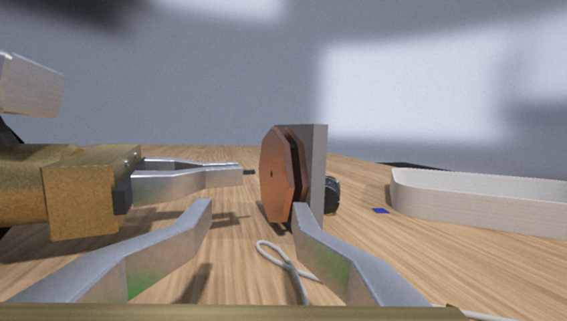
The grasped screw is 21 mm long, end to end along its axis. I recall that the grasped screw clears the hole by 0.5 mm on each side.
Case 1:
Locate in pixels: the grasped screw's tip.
(254, 171)

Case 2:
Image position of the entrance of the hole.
(271, 173)

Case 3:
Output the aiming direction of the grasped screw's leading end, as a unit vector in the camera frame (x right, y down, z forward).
[0.94, -0.02, 0.34]

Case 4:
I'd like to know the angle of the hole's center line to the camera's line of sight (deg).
73 degrees

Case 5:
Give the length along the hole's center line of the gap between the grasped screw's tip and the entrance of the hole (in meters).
0.0150 m

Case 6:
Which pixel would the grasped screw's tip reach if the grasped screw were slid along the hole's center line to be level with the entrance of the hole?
(270, 171)

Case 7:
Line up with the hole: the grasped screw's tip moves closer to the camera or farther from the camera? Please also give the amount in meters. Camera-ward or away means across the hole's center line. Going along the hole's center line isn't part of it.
Hard to tell from this view: somewhere between 0.0080 m closer and 0.0050 m farther. A closer look or another angle would help.

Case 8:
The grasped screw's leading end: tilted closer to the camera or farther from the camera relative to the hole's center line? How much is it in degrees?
Hard to tell from this view: probably between 39 degrees closer and 6 degrees farther. A closer look or another angle would help.

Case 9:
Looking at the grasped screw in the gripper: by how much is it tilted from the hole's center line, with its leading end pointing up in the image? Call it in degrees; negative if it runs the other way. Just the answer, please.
0
